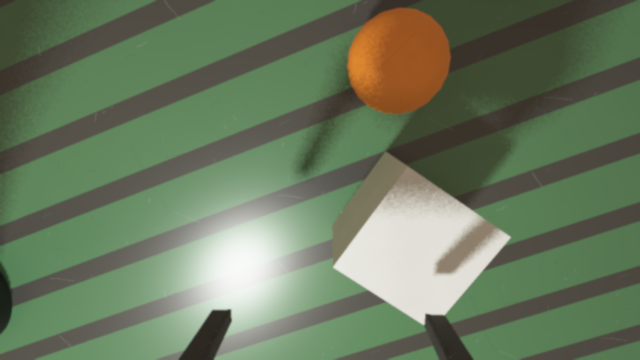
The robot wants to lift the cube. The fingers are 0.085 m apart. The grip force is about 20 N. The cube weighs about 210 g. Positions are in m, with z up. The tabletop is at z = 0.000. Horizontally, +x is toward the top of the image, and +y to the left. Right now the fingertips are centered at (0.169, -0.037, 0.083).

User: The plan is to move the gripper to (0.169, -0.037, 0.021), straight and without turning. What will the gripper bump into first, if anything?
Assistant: The cube
